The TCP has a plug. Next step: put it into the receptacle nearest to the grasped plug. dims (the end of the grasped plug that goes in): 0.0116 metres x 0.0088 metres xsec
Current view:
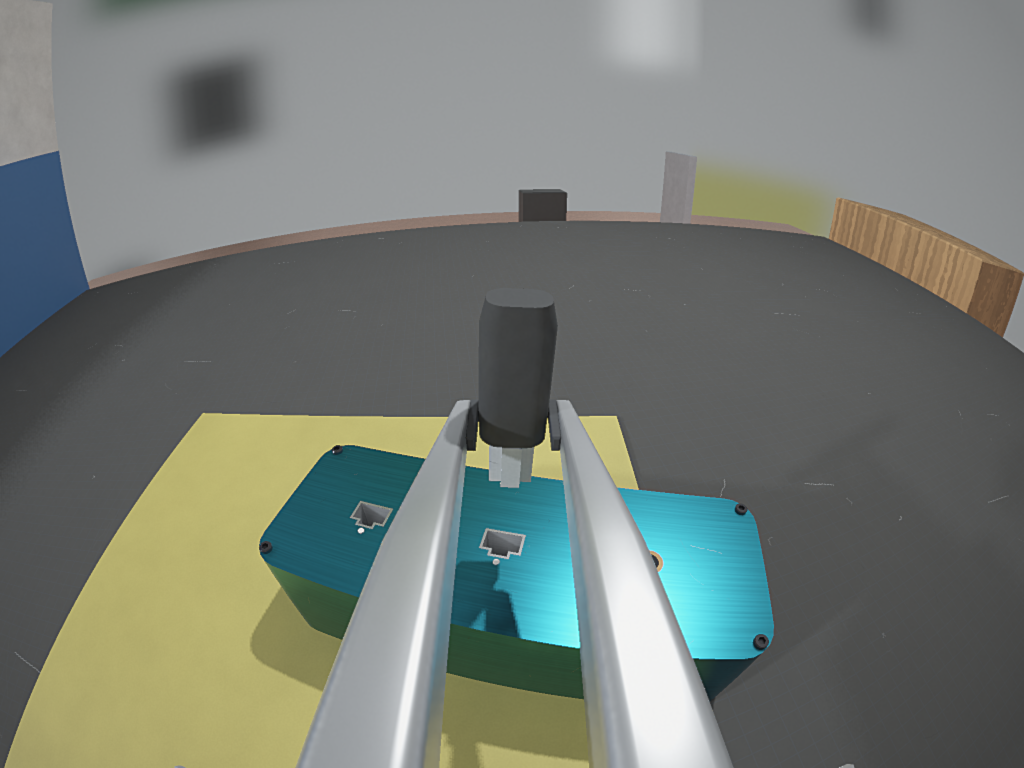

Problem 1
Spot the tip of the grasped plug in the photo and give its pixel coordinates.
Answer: (509, 473)
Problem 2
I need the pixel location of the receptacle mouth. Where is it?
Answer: (502, 541)
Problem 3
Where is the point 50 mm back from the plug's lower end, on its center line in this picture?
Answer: (519, 311)
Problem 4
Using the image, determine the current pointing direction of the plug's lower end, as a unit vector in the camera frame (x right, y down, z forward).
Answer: [-0.04, 0.82, 0.57]
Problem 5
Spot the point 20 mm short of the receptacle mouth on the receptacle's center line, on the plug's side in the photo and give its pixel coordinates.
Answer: (501, 501)
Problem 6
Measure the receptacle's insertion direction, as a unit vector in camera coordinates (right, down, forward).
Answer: [0.00, 0.84, 0.54]
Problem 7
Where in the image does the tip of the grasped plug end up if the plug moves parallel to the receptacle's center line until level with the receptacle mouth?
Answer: (510, 538)
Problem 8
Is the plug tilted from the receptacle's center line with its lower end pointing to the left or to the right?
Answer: Left
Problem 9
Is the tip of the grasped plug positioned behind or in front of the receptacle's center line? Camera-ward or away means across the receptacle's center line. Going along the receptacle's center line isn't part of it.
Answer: Behind
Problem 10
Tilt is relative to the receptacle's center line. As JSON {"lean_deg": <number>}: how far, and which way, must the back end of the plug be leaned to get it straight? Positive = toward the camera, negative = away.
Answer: {"lean_deg": -2}
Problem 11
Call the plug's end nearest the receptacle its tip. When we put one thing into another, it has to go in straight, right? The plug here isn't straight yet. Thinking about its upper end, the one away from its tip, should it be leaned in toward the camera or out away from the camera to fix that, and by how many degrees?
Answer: Out away from the camera, 2 degrees.
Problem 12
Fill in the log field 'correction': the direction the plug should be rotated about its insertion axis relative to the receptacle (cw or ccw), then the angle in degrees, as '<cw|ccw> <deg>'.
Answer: cw 13
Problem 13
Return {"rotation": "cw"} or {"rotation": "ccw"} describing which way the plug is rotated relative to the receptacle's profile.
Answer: {"rotation": "ccw"}
